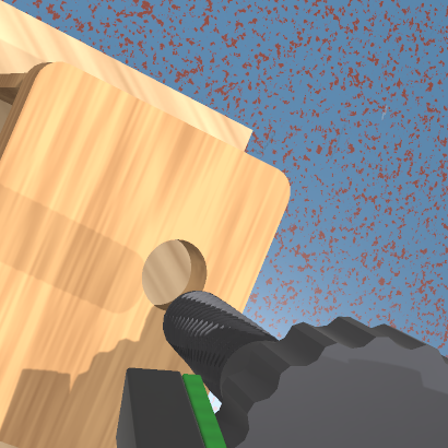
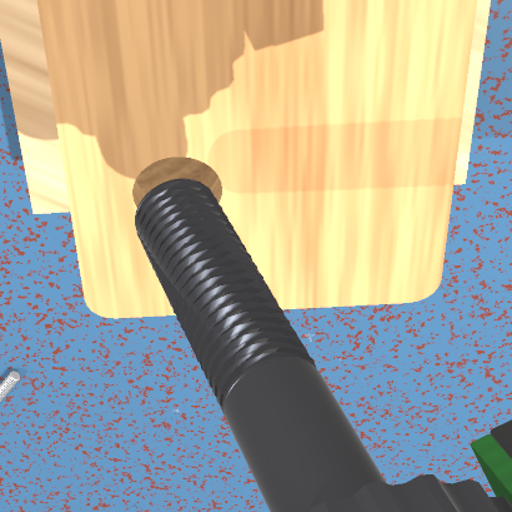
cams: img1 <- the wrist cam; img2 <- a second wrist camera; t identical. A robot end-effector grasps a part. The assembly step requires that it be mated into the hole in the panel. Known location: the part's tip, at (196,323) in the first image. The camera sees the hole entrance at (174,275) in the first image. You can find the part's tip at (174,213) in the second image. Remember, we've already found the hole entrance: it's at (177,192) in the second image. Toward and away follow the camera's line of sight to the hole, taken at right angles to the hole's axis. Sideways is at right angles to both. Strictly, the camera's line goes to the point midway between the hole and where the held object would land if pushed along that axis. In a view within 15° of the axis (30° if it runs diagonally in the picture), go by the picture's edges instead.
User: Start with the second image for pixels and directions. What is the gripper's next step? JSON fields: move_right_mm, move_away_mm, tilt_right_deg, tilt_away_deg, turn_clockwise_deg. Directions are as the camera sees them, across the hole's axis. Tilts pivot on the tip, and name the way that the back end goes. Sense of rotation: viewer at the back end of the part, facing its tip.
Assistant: {"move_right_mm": 0.5, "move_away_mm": 6.4, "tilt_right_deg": -15, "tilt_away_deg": 6, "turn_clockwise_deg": 0}
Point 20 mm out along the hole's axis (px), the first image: (232,296)
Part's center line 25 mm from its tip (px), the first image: (235,358)
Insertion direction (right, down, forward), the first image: [-0.32, -0.09, 0.94]
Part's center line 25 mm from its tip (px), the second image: (233,322)
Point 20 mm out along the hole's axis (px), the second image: (180,284)
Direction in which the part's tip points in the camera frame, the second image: [-0.16, -0.58, 0.80]
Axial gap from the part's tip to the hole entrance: 12.4 mm
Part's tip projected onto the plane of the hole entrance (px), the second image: (172,158)
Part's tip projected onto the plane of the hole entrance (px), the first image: (162,308)
